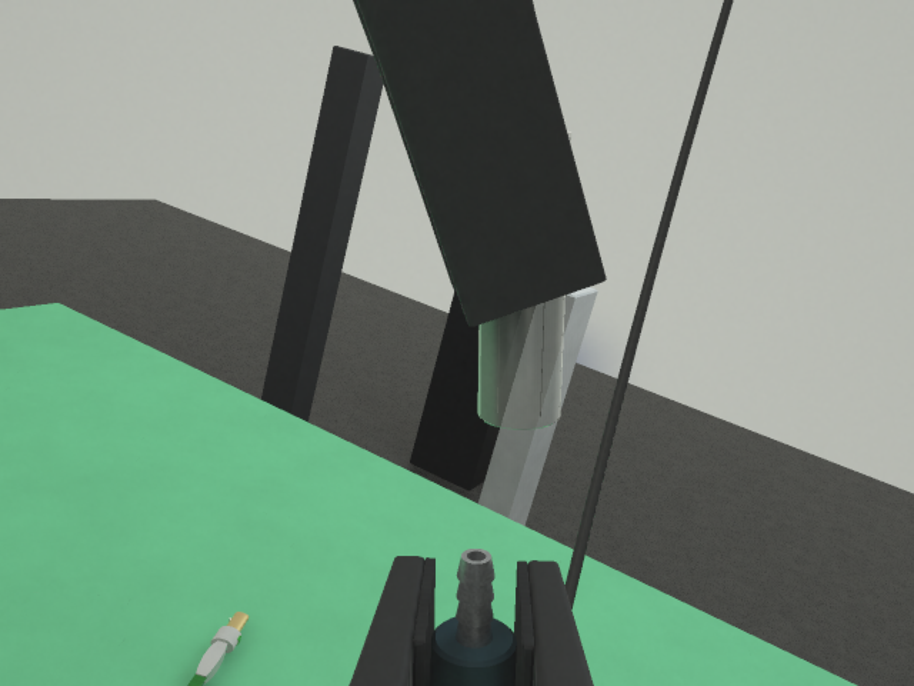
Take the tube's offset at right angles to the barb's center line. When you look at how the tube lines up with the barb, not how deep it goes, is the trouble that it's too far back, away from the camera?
Yes

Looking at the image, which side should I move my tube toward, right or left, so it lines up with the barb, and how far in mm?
Left, 5 mm
